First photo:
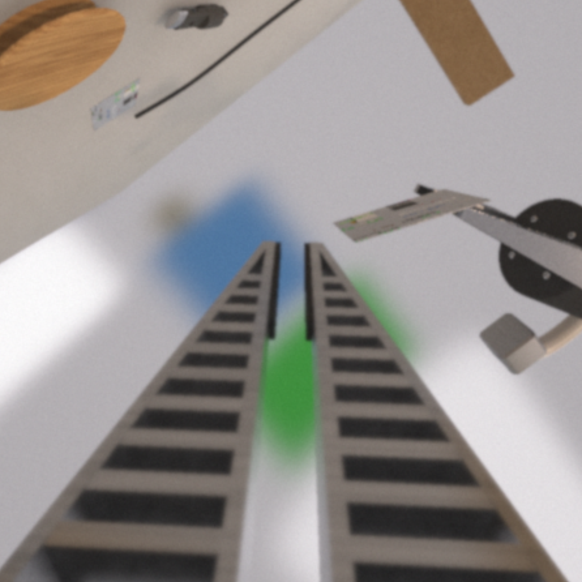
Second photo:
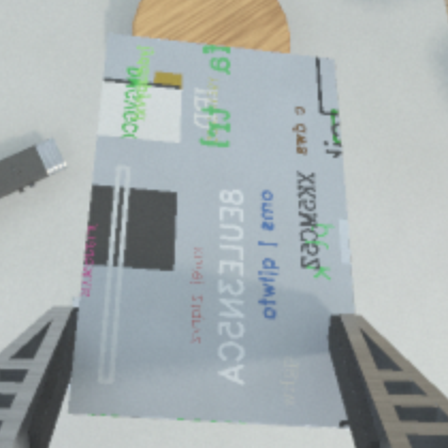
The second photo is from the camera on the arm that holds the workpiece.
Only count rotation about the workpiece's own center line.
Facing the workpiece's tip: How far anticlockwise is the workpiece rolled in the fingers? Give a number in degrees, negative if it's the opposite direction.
8
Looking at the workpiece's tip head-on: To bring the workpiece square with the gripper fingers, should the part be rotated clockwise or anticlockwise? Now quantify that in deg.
clockwise, 8°
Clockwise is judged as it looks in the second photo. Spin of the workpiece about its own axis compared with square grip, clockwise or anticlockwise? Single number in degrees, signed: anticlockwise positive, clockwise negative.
-8
